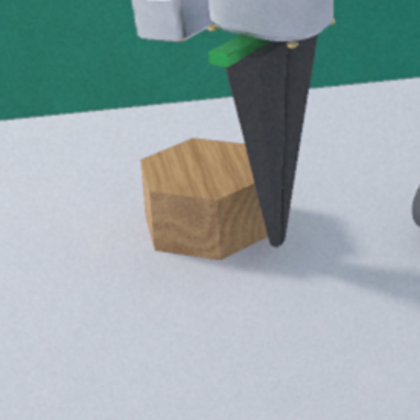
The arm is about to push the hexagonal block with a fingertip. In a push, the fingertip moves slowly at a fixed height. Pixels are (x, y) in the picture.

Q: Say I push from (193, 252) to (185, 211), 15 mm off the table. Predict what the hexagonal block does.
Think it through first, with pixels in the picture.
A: In the picture, it goes mostly up.
The center of mass is at (206, 196). Projected to the push's height, it's at (206, 202).
The push's line passes left of the center of mass.
Pushing up, left of the center of mass, turns it clockwise.
Answer: It slides, and turns clockwise by about 15° (seen from above).
